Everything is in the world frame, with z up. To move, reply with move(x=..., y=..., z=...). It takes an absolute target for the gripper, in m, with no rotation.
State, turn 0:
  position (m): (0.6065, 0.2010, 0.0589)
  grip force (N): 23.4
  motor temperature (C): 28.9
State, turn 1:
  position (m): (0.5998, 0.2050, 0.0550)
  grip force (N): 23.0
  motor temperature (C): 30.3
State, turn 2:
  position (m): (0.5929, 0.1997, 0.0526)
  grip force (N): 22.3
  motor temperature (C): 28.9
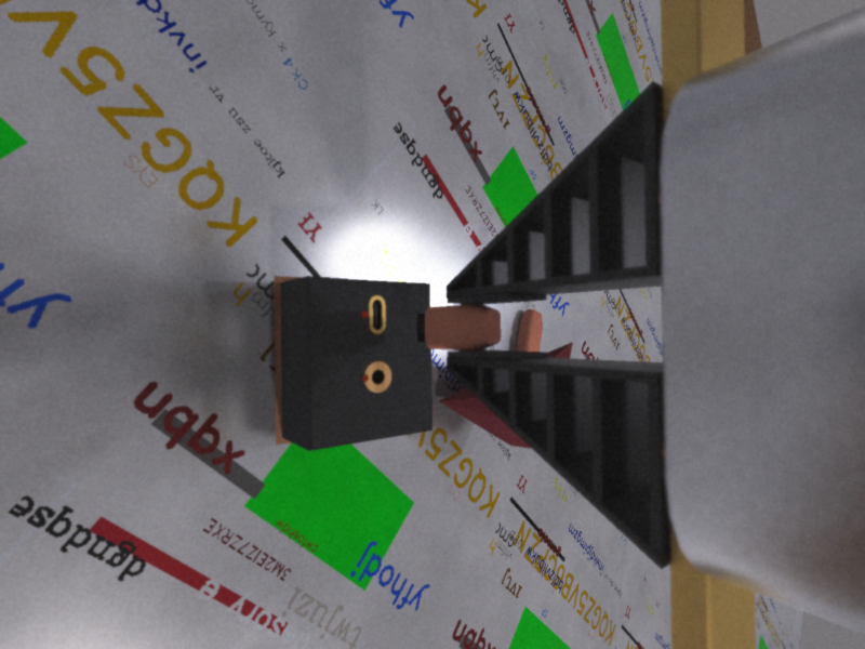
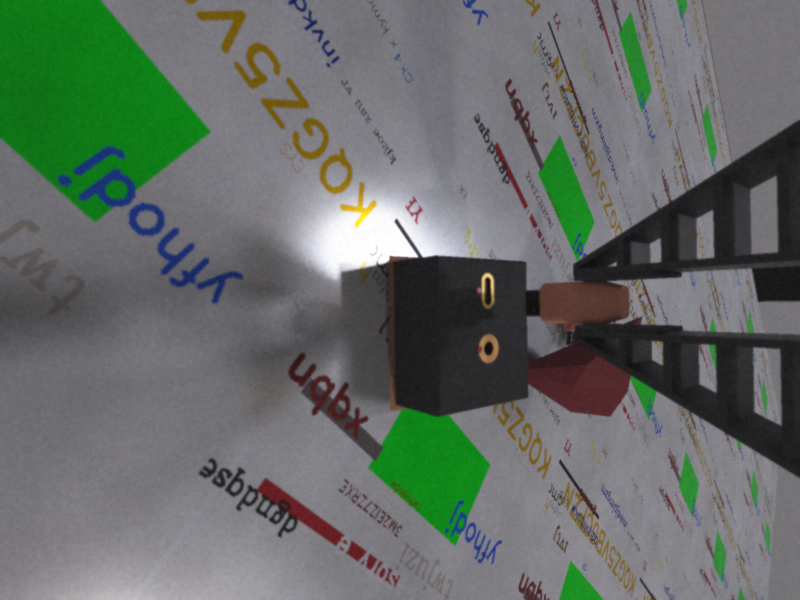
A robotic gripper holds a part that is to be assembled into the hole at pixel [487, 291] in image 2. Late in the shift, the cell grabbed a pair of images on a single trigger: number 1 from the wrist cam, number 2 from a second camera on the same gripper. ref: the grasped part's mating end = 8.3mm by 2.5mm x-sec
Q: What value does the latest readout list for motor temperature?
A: 28.9 C
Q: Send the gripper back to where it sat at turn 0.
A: move(x=0.6065, y=0.2010, z=0.0589)
